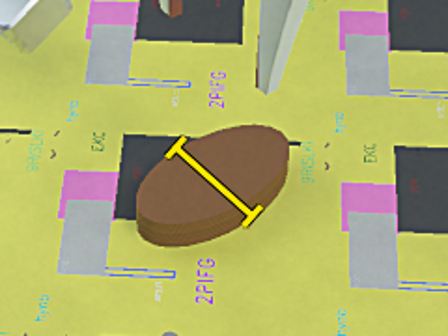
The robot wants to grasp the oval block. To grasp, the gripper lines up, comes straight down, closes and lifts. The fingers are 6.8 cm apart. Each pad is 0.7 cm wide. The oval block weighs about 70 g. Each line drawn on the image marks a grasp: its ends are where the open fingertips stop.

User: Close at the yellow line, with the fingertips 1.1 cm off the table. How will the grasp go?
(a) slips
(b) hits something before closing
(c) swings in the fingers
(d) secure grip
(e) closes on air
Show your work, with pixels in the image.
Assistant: Open fingertips: (175, 147) and (252, 215)
Way in: clear.
The fingers overlap it by 0.7 cm from their tips.
Width at the pads: 5.4 cm
Once gripped, the pads press on it head-on.
Weight: about 70 g
Center of mass: (213, 184), 0.0 cm horizontally from the middle of where it's gripped
The pads can hold that.
Answer: d
